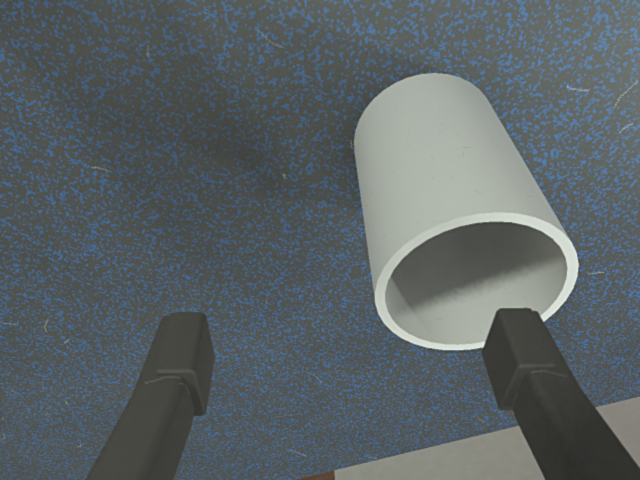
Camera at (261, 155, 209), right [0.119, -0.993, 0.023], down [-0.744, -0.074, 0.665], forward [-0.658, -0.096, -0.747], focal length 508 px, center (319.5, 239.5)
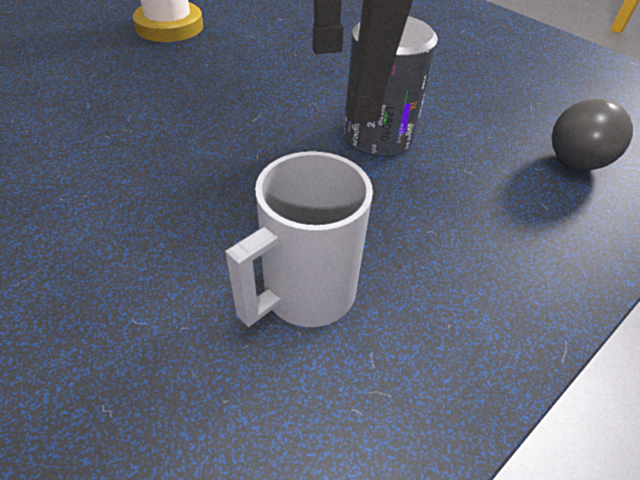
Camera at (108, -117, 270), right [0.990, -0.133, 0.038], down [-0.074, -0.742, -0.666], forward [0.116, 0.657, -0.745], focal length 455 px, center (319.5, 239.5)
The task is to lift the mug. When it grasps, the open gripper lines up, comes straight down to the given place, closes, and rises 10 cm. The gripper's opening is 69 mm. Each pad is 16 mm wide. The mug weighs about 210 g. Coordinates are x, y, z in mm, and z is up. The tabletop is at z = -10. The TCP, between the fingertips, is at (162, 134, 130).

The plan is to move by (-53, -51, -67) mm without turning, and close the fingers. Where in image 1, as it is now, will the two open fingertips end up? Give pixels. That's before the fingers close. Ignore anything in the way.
(357, 292) and (518, 290)

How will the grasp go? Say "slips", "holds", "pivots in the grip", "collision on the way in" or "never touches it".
holds

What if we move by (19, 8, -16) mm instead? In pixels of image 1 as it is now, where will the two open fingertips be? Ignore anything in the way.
(184, 233) and (465, 230)

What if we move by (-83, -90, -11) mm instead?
(455, 457) and (631, 454)
